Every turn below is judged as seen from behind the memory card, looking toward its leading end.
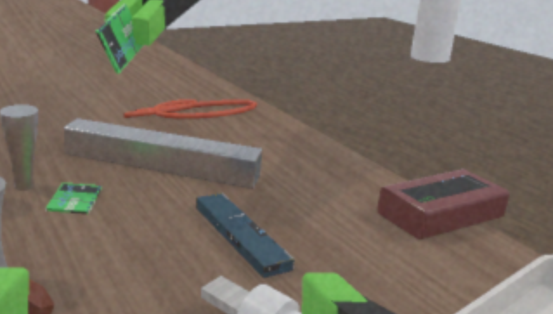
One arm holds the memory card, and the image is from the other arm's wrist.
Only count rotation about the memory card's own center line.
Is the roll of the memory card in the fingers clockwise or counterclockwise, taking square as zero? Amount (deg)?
20 degrees clockwise

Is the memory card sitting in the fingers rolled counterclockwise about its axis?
No
